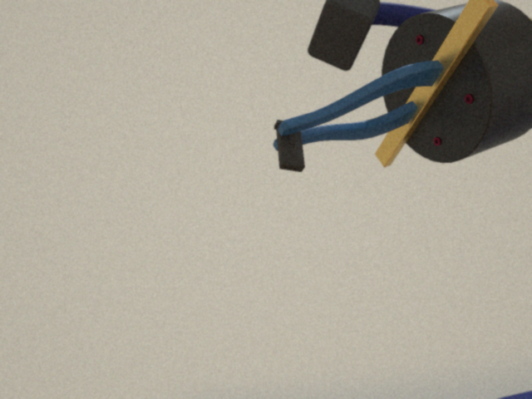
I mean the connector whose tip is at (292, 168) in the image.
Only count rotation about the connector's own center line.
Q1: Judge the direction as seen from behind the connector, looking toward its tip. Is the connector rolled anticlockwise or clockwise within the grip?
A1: anticlockwise
